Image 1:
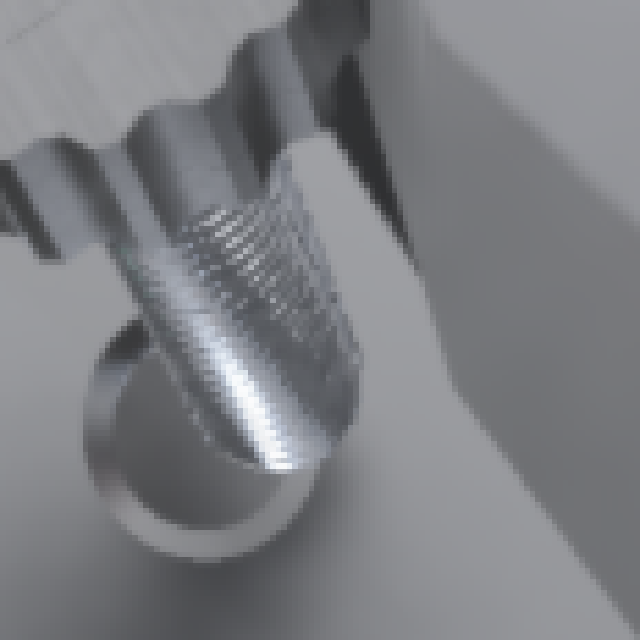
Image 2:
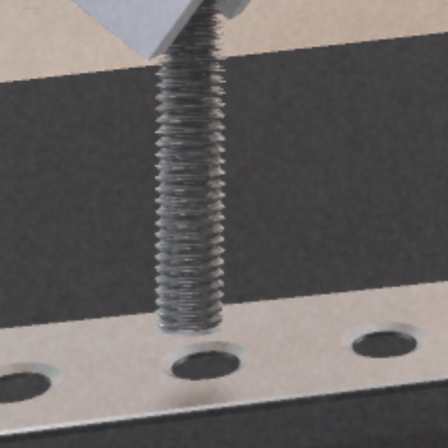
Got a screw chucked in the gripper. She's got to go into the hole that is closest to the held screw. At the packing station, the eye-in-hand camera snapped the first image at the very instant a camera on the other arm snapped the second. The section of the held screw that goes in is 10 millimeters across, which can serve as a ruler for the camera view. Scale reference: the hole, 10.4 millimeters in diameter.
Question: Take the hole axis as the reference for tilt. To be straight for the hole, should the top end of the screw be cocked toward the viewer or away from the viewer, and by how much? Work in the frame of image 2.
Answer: Toward the viewer, 9°
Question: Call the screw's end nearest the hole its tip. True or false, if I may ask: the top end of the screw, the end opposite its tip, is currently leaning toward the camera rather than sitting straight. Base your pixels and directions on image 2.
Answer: False
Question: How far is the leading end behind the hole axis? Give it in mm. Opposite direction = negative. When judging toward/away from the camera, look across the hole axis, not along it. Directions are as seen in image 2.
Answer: -4
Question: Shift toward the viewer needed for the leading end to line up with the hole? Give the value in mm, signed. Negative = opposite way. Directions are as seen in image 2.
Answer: -4
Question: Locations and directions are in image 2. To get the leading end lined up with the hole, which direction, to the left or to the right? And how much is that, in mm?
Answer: 2 mm right
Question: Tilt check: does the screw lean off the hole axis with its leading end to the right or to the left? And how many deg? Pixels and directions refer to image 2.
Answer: 5° left
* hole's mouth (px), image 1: (202, 424)
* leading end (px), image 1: (276, 380)
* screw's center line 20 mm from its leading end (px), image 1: (215, 240)
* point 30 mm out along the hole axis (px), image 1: (203, 214)
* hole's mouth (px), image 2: (205, 360)
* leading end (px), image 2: (189, 328)
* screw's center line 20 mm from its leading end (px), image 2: (190, 195)
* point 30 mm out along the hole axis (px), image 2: (190, 171)
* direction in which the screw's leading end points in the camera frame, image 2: [-0.04, 0.99, 0.15]
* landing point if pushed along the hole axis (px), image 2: (193, 371)
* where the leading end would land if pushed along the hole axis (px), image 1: (273, 423)
